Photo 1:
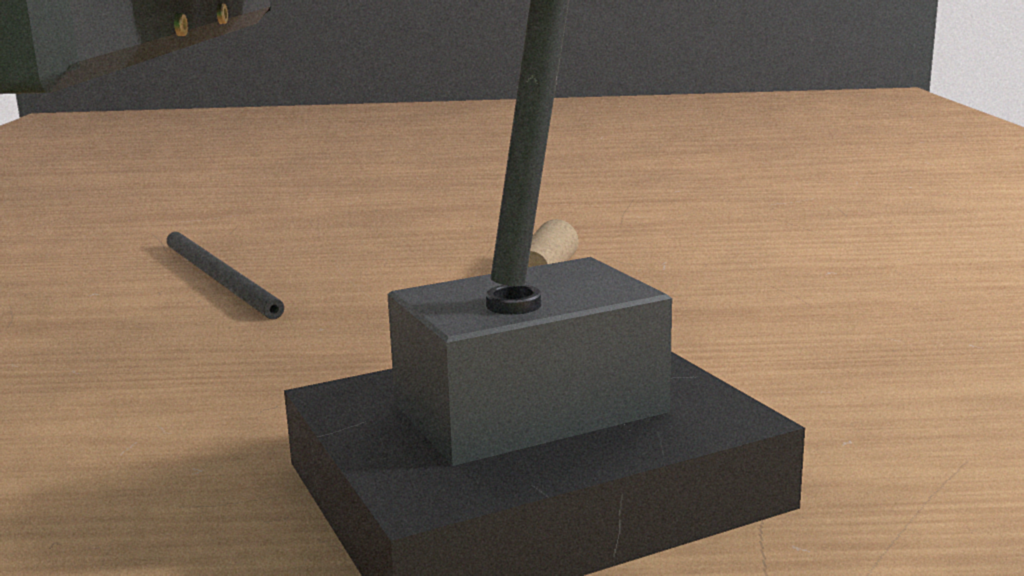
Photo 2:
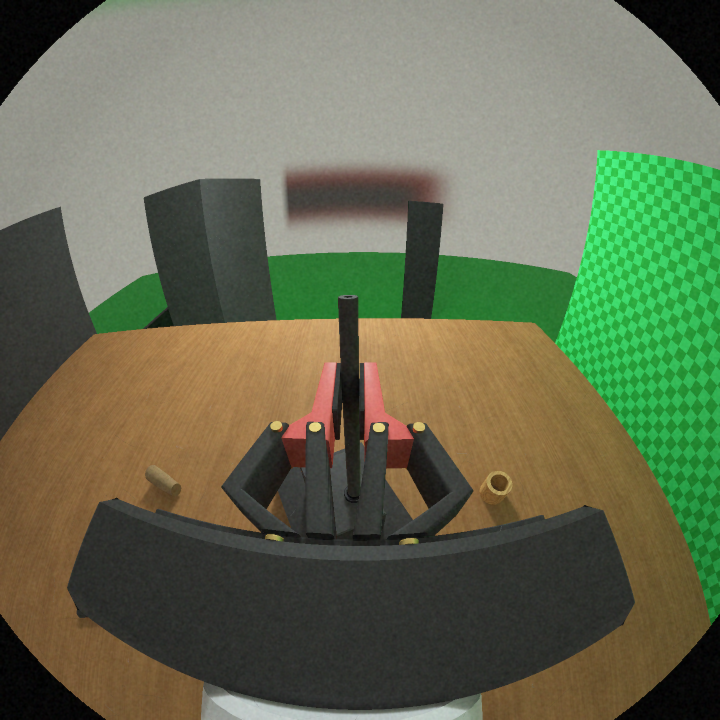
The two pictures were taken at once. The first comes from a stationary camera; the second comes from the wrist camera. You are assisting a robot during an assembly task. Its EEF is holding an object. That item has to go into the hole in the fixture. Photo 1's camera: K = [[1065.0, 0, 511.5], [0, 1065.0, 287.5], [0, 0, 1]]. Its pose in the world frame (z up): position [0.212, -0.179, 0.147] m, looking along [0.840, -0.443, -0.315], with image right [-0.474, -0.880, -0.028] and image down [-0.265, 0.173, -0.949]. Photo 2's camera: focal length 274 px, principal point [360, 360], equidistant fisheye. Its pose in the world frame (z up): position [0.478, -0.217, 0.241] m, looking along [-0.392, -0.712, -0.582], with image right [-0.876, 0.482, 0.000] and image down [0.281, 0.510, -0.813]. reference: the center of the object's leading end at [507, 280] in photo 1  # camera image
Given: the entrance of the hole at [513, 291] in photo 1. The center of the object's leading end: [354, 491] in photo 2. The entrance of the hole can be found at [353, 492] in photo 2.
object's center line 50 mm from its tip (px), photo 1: [537, 82]
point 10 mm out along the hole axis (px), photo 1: [512, 254]
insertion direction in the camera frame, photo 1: [0.03, 0.95, 0.31]
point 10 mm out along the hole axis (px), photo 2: [353, 485]
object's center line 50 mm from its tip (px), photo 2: [352, 440]
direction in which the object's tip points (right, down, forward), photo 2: [0.01, 0.90, 0.44]
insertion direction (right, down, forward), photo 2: [0.00, 0.81, 0.58]
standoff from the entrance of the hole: 3.3 mm
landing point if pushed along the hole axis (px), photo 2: [354, 493]
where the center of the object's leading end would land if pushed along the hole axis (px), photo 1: [508, 292]
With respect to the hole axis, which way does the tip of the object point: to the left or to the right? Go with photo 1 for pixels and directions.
left
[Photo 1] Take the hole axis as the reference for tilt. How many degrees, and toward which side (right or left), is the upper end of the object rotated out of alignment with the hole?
10° to the right
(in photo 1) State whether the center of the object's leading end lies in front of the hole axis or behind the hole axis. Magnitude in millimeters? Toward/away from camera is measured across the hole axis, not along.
in front, 0.3 mm
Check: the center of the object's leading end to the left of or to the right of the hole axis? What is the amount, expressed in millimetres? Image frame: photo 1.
left, 1.3 mm
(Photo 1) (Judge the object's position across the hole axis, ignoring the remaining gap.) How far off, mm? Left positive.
1.3 mm
